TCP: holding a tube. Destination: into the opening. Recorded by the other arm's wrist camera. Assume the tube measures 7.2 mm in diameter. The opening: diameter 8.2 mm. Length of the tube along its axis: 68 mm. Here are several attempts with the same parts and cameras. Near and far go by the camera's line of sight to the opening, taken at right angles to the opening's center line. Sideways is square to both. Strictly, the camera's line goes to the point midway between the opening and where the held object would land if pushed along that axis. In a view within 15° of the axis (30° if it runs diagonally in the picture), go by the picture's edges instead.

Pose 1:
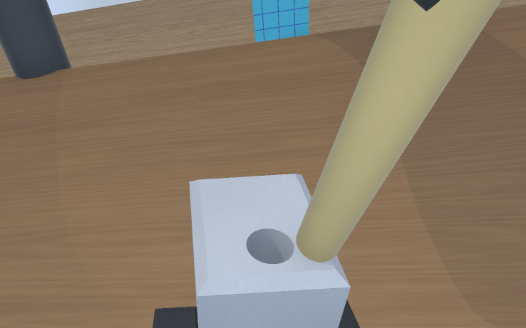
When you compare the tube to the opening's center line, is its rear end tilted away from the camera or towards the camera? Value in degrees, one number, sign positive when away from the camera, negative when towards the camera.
-17.3
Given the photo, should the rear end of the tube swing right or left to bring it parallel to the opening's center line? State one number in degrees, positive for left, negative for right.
5.7

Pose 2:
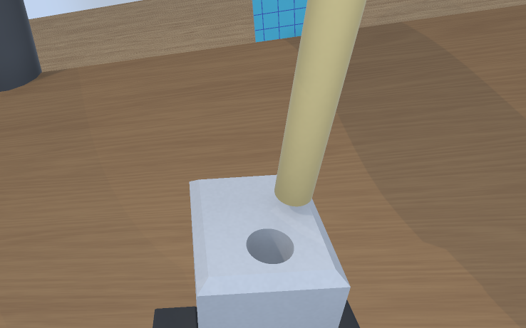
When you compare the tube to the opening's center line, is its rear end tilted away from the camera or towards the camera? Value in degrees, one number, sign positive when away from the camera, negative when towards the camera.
-6.8
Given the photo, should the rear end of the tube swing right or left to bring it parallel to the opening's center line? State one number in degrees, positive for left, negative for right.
2.9

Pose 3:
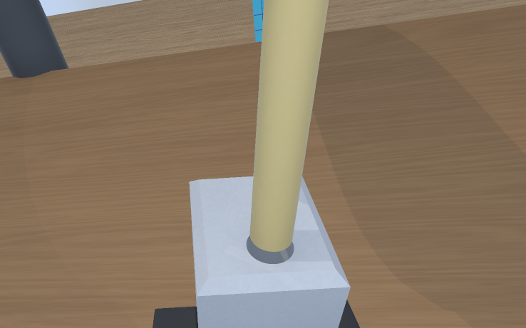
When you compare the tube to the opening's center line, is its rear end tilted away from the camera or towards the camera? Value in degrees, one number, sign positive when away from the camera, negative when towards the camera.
0.0
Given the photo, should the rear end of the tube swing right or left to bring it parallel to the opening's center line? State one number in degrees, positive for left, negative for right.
0.0

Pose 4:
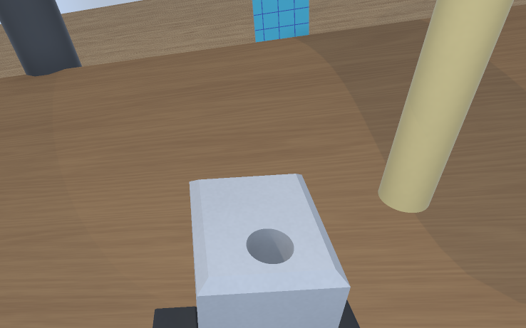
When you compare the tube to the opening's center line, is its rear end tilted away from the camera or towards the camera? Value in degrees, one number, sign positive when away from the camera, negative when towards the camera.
0.4
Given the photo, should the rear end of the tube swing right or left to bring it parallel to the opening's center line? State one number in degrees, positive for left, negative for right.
0.2

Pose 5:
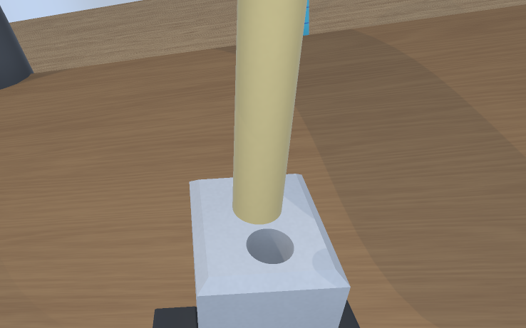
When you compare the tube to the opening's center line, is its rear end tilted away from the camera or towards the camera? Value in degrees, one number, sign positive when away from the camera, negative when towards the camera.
0.0
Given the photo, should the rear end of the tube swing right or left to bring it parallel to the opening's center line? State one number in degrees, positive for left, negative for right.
0.0

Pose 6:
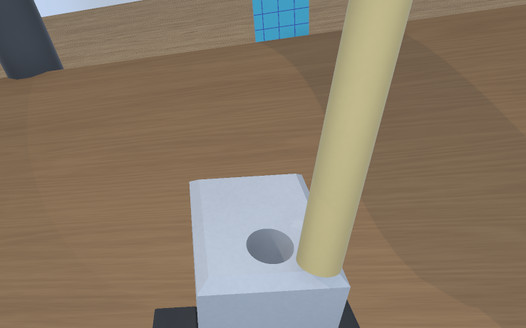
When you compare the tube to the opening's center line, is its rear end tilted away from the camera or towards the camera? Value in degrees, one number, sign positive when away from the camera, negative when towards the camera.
13.7
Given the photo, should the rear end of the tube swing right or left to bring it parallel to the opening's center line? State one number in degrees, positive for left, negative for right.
1.9

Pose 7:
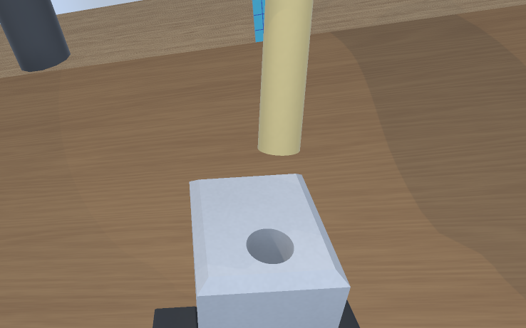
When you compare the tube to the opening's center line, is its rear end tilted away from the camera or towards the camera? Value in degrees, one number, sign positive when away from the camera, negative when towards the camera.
16.1
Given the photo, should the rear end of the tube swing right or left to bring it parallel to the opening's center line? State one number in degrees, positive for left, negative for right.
-1.8
